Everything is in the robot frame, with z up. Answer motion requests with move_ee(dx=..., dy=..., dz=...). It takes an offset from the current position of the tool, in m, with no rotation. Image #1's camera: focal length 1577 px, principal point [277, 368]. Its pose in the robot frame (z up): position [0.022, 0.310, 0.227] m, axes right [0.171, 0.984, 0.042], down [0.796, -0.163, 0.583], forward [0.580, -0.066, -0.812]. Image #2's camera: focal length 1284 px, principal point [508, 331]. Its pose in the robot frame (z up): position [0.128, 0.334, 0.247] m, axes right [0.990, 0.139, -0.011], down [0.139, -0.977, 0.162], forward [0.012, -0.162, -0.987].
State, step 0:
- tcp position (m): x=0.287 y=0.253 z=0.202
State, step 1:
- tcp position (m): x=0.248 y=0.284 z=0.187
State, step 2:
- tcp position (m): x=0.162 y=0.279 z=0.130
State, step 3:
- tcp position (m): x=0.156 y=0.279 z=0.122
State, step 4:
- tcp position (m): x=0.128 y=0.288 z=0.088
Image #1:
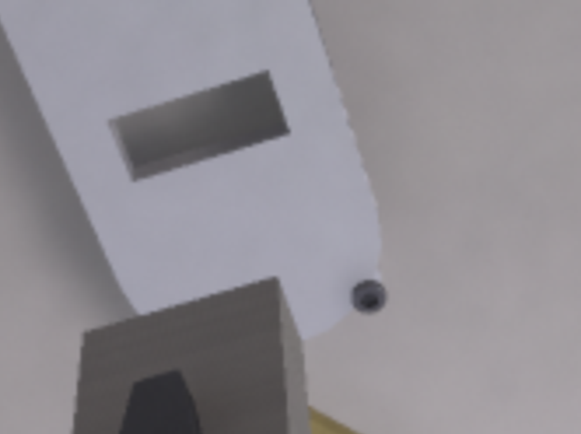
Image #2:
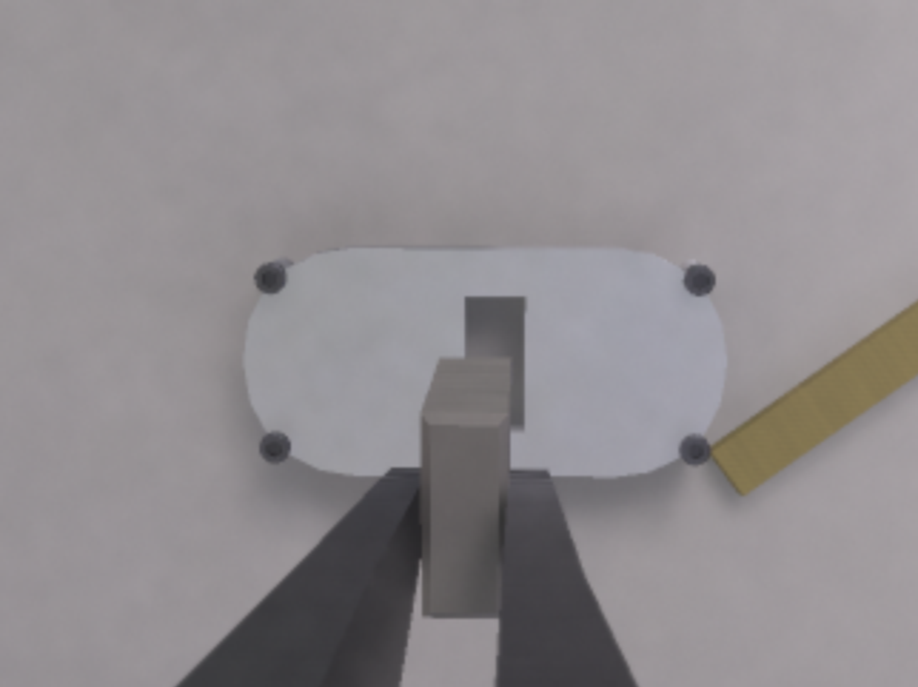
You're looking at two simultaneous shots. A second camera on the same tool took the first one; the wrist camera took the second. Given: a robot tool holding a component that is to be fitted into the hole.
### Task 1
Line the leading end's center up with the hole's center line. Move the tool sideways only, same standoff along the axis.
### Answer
move_ee(dx=0.002, dy=0.000, dz=0.000)
